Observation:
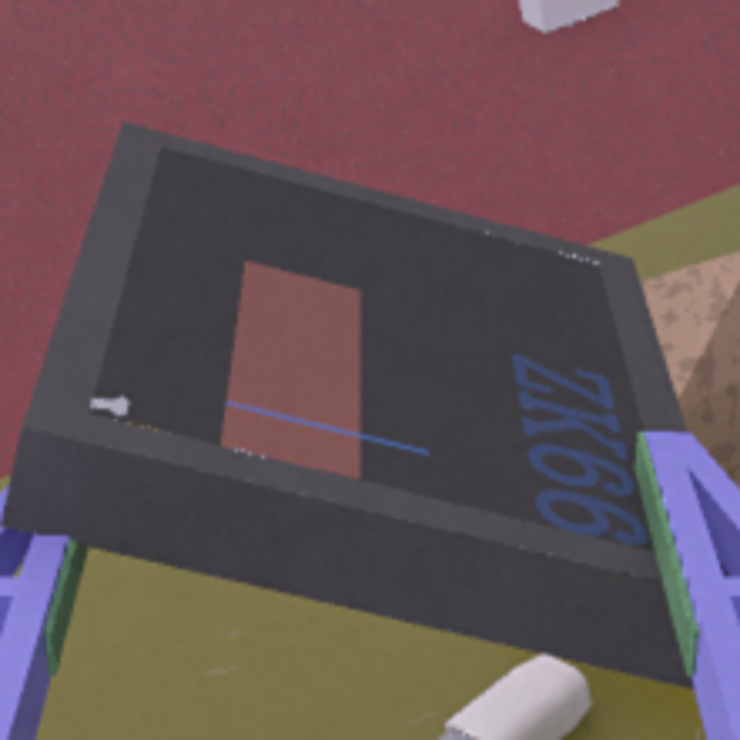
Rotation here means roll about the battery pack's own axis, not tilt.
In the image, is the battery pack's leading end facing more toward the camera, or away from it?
away
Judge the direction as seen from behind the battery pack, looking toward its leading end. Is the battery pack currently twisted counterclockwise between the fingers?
no
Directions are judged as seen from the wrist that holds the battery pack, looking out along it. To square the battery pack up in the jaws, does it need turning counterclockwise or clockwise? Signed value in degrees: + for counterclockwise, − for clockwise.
16
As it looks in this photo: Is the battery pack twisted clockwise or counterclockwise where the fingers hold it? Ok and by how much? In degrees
clockwise, 16 degrees
